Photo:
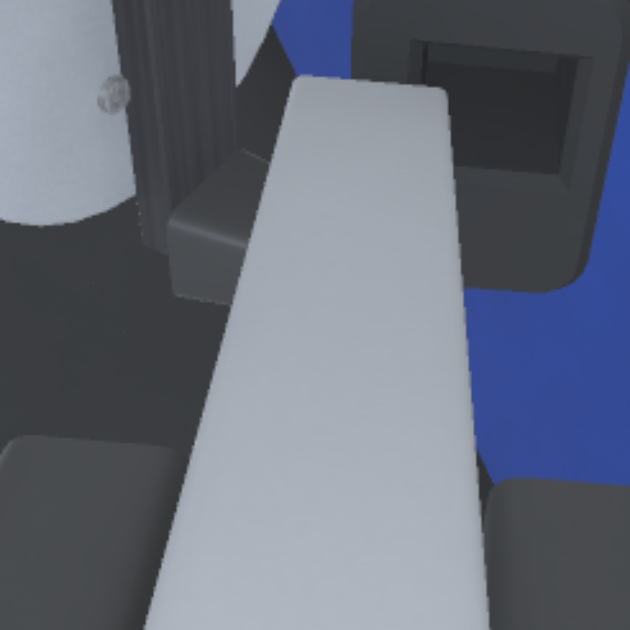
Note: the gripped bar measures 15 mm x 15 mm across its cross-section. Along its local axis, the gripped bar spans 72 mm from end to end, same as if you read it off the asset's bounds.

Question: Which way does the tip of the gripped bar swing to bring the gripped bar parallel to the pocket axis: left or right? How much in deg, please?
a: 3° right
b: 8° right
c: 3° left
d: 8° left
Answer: a
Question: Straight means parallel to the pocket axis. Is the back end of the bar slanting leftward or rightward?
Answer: It slants rightward.
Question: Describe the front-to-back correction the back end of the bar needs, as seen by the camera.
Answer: Leaning away from the camera
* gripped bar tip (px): (365, 152)
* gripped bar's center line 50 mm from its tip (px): (334, 487)
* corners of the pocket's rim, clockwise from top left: (422, 51), (579, 66), (558, 183), (414, 170)
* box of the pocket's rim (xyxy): [414, 51, 579, 183]
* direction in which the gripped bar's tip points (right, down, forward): [-0.10, -0.38, 0.92]
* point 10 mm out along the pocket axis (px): (491, 184)
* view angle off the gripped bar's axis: 24°
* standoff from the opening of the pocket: 6 mm
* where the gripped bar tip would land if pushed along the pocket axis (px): (371, 117)
